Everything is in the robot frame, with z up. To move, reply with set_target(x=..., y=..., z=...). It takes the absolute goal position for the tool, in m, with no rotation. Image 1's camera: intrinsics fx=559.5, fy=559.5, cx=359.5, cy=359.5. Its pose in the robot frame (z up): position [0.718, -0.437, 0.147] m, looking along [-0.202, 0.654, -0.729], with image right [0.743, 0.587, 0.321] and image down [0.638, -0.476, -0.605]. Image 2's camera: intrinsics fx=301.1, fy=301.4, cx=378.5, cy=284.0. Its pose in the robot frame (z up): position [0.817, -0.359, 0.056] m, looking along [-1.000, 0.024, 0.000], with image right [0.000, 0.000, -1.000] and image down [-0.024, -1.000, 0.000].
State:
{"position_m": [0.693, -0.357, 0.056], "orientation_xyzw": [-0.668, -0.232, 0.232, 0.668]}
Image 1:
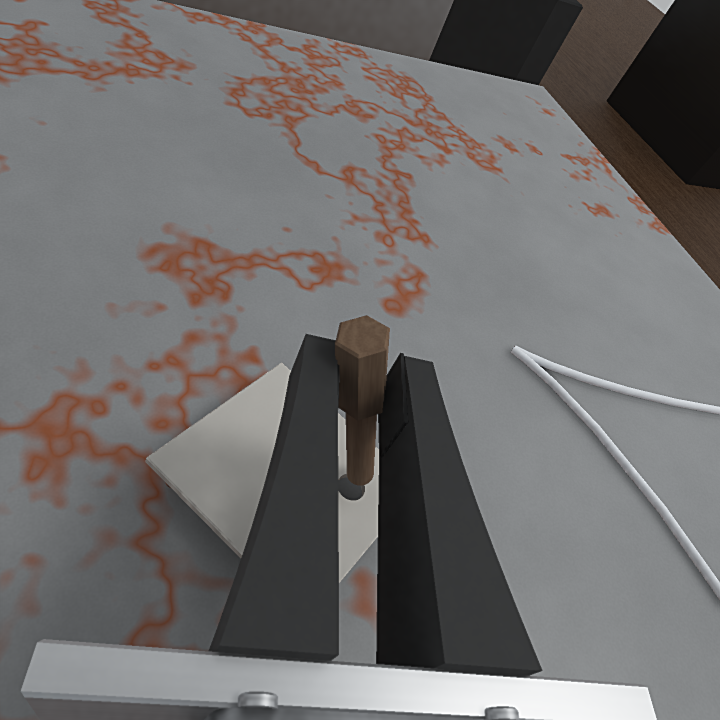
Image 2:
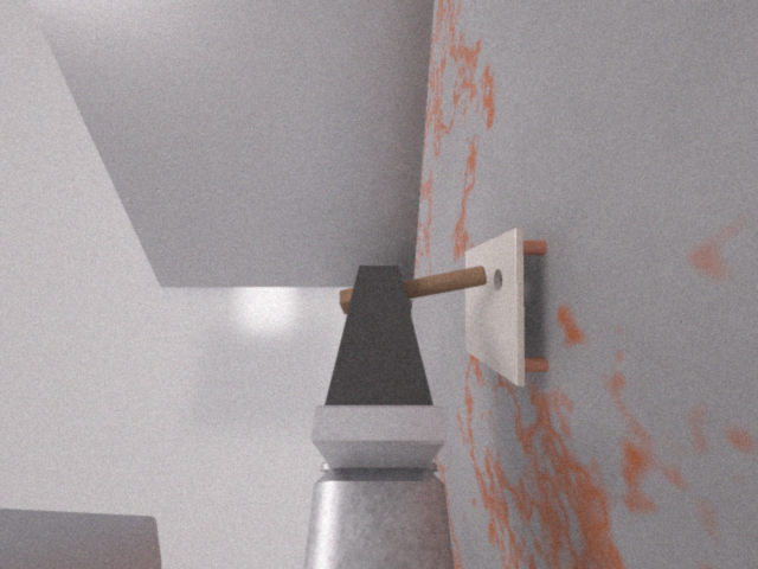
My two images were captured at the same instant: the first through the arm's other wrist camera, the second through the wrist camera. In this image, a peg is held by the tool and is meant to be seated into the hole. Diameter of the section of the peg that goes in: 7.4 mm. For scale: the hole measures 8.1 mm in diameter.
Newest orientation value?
[-0.668, -0.232, 0.232, 0.668]
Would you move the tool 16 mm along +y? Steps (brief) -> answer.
Now at [0.693, -0.357, 0.056]
Move by [0.000, 0.016, 0.000]
x: 0.693 + 0.000 = 0.693
y: -0.357 + 0.016 = -0.341
z: 0.056 + 0.000 = 0.056
So: set_target(x=0.693, y=-0.341, z=0.056)
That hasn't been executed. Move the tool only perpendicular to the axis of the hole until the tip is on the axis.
set_target(x=0.693, y=-0.359, z=0.056)
